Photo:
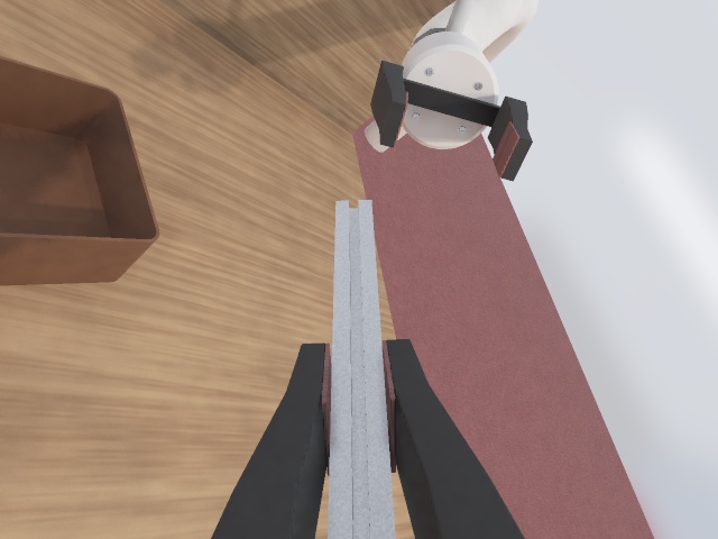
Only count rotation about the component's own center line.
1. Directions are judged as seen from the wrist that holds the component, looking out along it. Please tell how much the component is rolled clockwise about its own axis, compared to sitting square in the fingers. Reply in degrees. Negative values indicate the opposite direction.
0
